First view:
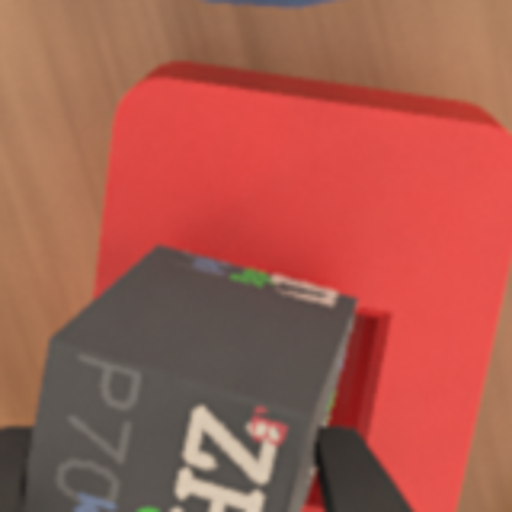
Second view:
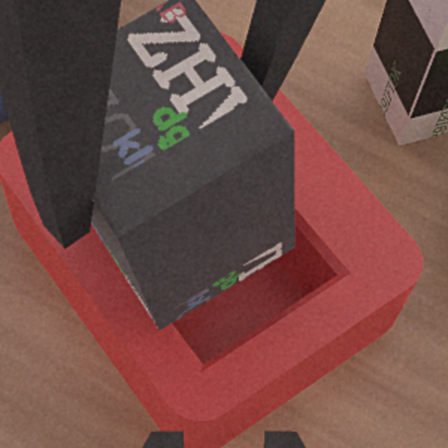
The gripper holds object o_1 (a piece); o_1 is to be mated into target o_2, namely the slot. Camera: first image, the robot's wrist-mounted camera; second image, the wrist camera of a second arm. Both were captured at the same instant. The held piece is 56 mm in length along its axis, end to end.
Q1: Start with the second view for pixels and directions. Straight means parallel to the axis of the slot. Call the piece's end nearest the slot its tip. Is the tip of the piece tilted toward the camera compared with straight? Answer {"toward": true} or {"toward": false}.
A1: {"toward": false}
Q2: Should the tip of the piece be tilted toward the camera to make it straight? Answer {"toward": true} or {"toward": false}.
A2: {"toward": true}
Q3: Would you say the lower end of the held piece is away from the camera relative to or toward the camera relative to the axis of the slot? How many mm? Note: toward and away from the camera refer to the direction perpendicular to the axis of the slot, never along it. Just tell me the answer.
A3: Away, 3.8 mm
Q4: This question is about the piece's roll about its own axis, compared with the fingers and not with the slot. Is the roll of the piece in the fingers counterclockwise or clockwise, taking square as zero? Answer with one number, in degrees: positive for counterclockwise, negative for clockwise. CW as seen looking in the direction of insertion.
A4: -11.5
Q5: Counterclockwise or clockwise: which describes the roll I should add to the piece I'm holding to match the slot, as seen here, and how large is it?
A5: Counterclockwise, 3.9°.
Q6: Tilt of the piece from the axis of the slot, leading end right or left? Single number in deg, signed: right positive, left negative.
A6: 6.7
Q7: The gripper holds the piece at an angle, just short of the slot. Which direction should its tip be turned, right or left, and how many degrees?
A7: Left, 6.7 degrees
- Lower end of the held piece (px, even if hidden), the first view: (235, 363)
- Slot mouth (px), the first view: (253, 403)
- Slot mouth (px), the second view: (222, 252)
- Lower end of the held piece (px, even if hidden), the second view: (186, 228)
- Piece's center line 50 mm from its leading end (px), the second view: (158, 123)
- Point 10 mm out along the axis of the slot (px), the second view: (224, 232)
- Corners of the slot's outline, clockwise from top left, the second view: (106, 232), (239, 154), (339, 271), (202, 360)
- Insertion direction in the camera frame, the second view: [-0.05, 0.41, 0.91]
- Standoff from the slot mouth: 3.4 mm
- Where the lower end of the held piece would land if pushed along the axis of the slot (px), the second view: (186, 235)
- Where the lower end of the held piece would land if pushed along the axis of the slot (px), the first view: (236, 357)
